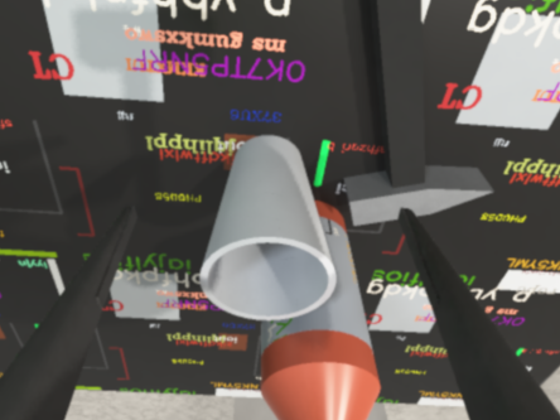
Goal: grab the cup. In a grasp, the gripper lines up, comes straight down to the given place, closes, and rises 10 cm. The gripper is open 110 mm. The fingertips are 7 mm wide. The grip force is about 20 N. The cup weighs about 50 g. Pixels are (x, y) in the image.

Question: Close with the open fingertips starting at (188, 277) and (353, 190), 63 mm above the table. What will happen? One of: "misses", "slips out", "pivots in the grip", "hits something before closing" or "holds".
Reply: holds
